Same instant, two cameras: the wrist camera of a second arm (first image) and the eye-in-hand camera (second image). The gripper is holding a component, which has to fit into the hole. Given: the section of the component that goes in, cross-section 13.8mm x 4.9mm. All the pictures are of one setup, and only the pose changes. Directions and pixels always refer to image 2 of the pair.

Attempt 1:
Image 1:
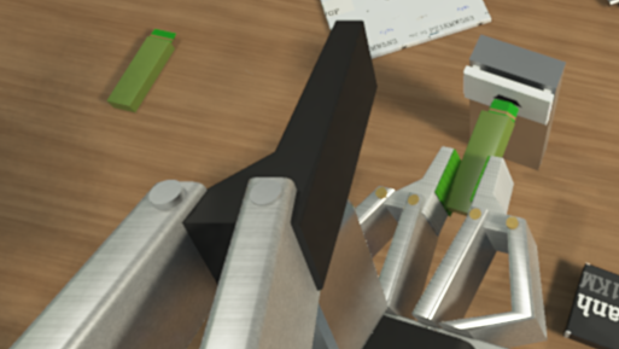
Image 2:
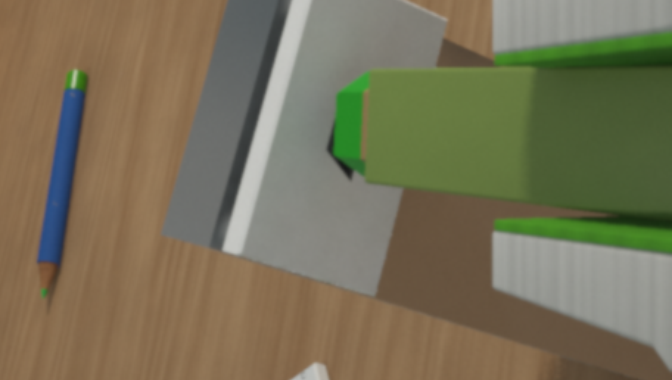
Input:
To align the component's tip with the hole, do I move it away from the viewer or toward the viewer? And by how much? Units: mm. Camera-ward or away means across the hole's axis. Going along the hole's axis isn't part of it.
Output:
Away, 3.0 mm

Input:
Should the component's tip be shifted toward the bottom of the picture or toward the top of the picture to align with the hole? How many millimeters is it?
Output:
Down, 0.2 mm

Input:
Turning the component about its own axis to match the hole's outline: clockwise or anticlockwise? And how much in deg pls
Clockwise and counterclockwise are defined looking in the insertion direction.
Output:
Clockwise, 17°

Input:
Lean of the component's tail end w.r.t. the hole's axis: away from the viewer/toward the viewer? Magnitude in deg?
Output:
Away, 7°

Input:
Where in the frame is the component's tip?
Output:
[348, 124]

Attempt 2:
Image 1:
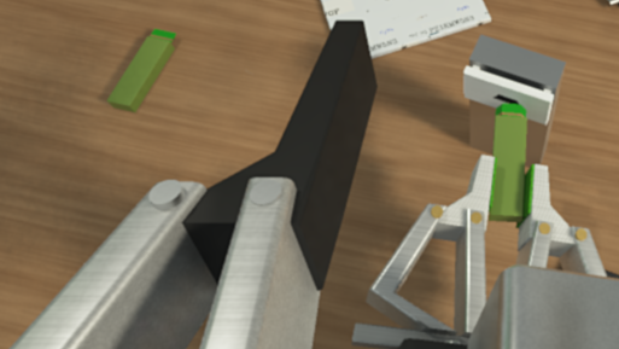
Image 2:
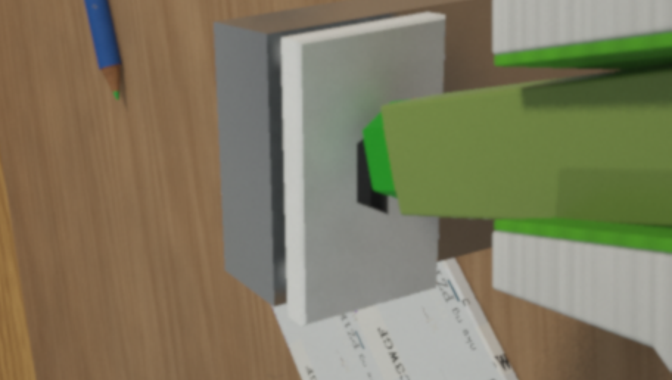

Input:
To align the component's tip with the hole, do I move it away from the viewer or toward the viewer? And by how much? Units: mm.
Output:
Away, 1.9 mm

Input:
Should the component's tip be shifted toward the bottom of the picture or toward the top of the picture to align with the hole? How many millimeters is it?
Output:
Down, 2.1 mm

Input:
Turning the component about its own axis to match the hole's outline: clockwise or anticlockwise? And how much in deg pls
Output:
0°

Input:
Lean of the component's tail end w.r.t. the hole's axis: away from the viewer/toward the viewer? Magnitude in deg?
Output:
Toward, 8°

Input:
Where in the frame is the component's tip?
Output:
[382, 156]

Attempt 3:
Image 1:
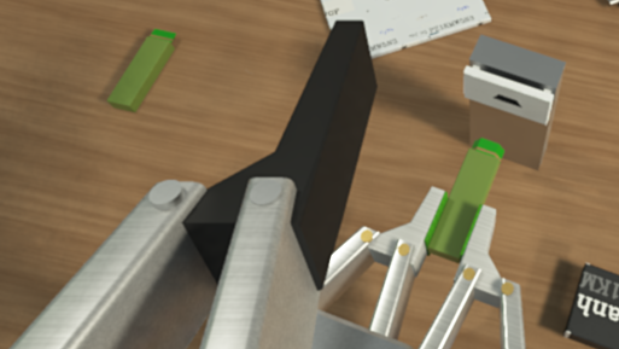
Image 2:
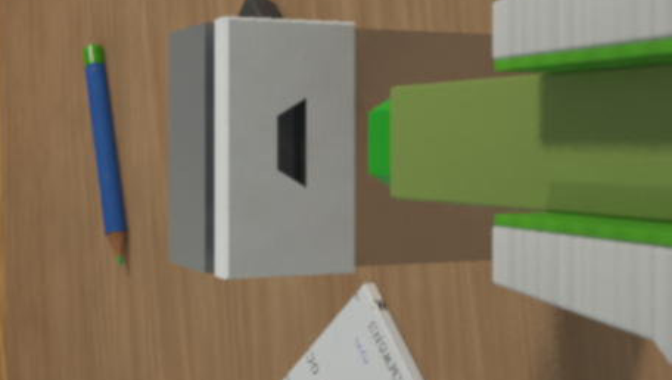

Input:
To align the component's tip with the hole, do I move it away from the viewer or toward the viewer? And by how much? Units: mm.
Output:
0.0 mm

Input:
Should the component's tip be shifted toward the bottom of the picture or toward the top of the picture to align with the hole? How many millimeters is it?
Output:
0.0 mm

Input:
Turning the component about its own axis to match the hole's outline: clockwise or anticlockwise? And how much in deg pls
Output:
0°

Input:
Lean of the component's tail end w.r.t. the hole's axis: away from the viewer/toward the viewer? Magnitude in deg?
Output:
0°

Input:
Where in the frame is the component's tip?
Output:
[383, 142]

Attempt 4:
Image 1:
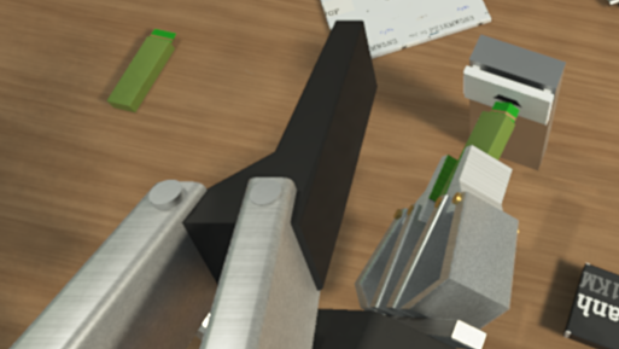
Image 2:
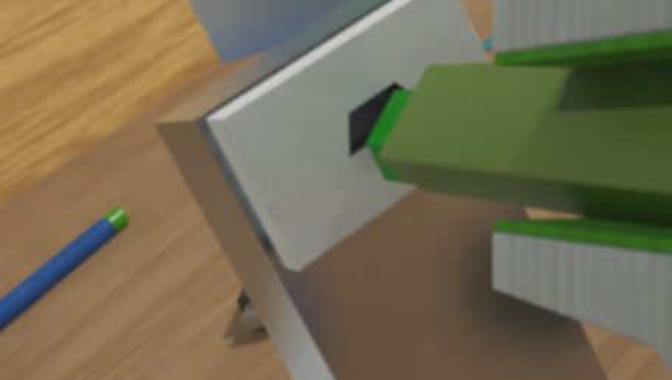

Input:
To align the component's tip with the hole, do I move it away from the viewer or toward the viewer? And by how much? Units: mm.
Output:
Toward, 0.5 mm

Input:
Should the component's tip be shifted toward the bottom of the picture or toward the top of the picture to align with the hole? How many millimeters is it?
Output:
Up, 1.7 mm

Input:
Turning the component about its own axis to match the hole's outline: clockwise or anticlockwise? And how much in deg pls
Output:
Clockwise, 30°

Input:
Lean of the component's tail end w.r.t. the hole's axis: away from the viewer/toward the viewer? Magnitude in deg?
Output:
Toward, 3°

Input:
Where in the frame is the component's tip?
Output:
[393, 126]

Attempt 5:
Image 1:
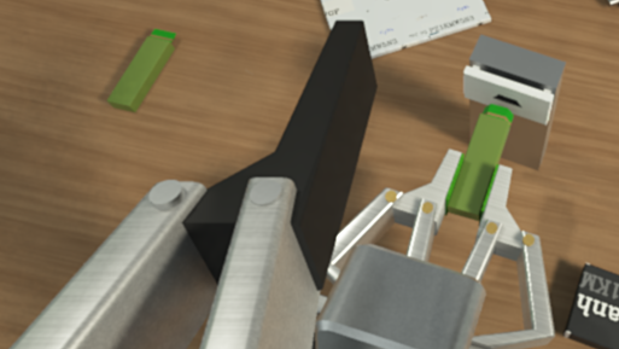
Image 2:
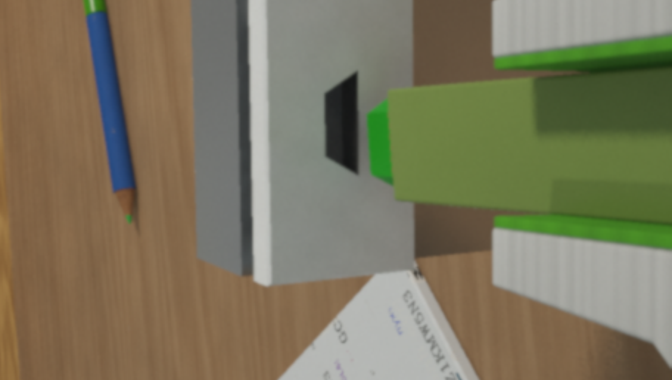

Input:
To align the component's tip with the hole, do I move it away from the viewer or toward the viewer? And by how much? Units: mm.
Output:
Toward, 4.6 mm

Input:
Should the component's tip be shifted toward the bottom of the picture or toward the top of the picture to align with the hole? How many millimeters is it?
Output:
Up, 2.1 mm

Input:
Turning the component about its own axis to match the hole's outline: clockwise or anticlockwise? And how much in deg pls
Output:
Clockwise, 1°

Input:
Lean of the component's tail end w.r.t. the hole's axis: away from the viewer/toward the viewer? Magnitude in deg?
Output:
0°

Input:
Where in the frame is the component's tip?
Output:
[383, 142]

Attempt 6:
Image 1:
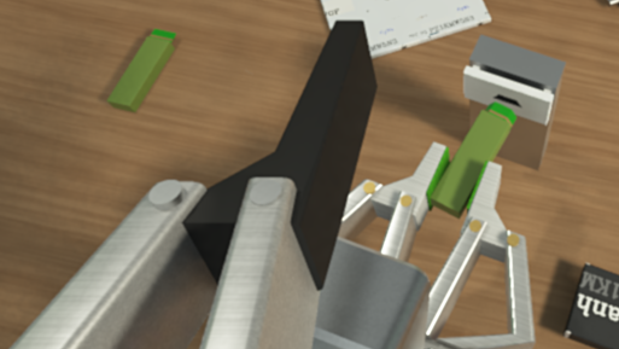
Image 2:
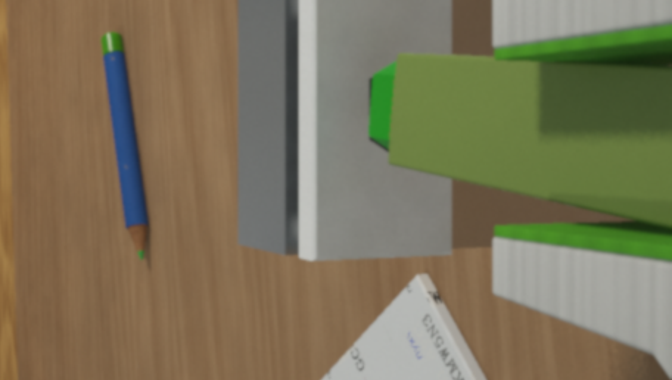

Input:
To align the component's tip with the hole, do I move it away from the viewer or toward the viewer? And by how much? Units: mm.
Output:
Away, 5.0 mm

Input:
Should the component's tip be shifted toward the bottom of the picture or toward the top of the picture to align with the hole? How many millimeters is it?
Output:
Down, 0.6 mm

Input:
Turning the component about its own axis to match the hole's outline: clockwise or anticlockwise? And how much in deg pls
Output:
0°

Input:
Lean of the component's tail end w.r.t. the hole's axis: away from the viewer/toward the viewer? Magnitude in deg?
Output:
Toward, 1°

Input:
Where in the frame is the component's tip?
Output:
[385, 104]
